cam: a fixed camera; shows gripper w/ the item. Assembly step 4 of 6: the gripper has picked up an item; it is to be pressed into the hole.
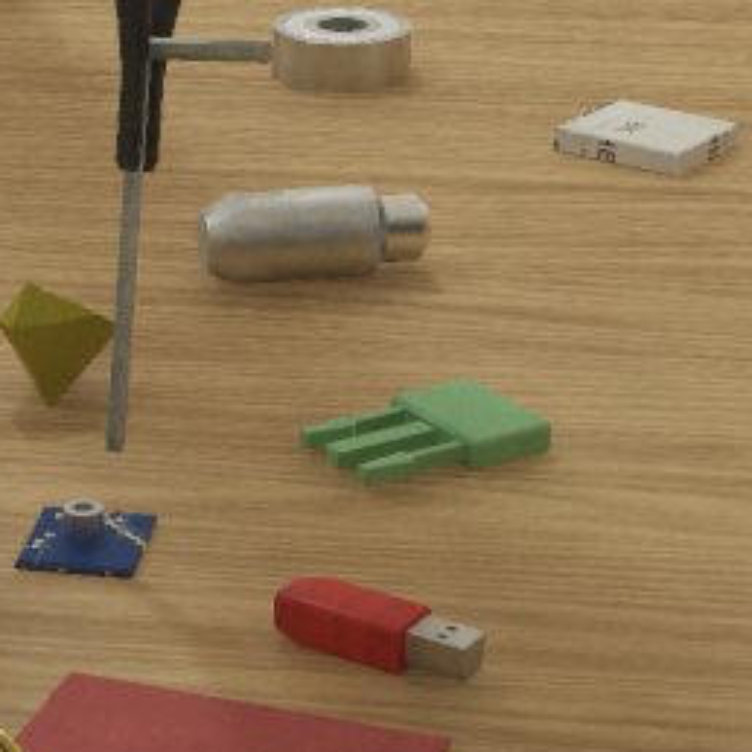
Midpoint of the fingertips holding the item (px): (136, 171)
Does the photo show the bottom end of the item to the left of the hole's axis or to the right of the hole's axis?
Right
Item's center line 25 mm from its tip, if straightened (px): (114, 331)
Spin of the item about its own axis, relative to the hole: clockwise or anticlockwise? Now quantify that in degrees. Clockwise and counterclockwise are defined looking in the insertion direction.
Can't tell exactly from this view: somewhere between 60° clockwise and 4° anticlockwise. I'd look again from closer, or from another side.
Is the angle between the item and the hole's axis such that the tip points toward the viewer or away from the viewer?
Toward
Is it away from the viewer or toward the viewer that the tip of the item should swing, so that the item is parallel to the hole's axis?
Away
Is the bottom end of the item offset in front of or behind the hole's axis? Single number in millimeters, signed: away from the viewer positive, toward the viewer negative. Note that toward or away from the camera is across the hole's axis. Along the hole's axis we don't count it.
-0.9
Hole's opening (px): (83, 507)
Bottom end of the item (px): (114, 451)
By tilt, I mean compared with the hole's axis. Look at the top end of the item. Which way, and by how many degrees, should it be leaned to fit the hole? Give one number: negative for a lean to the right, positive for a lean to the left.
+4°
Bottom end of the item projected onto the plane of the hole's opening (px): (115, 508)
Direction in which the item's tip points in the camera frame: [-0.06, 0.98, 0.17]
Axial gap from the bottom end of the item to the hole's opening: 12.3 mm
